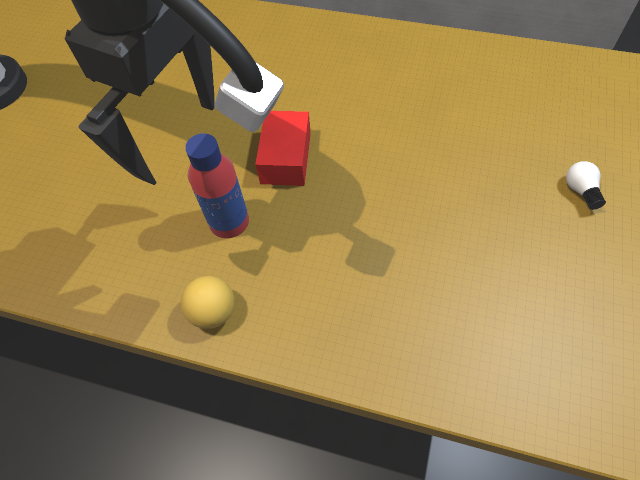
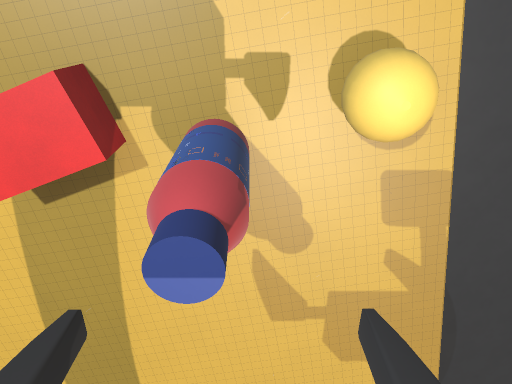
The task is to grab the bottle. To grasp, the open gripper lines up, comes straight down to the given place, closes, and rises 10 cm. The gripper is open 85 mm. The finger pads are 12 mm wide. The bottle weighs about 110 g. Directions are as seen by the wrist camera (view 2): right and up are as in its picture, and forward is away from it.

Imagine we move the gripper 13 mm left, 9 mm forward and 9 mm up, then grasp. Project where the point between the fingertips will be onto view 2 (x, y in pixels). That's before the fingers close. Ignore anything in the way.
(187, 285)

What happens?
The fingers miss it, and close on air.
